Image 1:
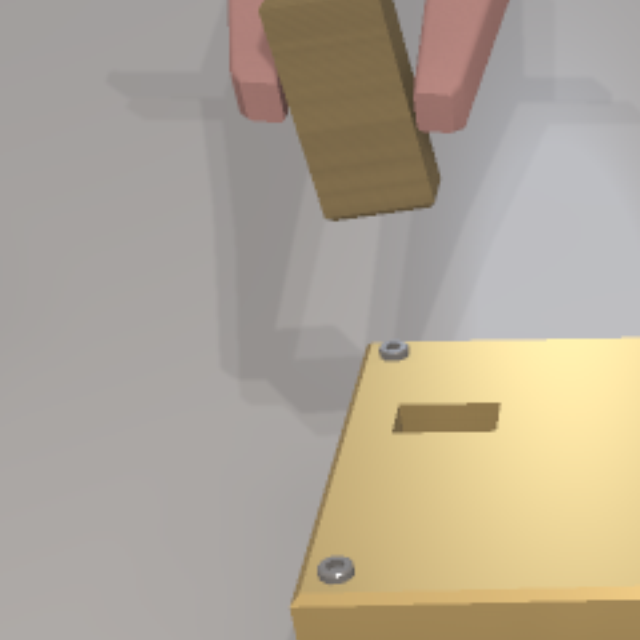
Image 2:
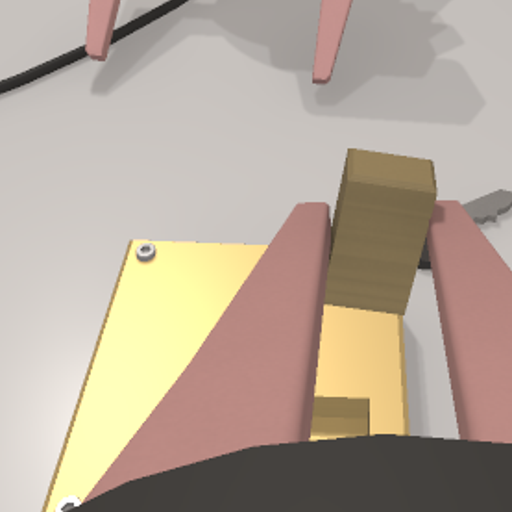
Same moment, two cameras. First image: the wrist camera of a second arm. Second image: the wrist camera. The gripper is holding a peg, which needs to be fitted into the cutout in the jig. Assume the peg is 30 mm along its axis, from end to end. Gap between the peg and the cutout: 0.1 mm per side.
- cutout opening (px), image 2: (330, 416)
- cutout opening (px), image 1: (447, 417)
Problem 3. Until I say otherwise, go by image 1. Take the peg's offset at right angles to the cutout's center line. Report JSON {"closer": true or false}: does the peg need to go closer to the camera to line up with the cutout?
{"closer": true}
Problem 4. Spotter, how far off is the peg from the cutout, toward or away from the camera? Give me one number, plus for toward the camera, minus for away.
-1 mm
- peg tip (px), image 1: (385, 204)
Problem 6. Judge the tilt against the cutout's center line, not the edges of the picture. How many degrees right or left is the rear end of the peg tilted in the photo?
8° left.
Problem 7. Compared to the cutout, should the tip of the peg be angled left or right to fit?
Left.
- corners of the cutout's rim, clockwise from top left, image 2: (293, 395), (369, 398), (369, 438), (290, 435)
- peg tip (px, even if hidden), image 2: (361, 294)
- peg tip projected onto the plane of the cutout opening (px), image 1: (416, 416)
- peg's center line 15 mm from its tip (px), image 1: (354, 100)
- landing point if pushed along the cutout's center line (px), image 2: (354, 419)
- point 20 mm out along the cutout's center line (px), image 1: (431, 298)
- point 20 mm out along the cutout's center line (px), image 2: (334, 346)
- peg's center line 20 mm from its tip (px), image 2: (381, 212)
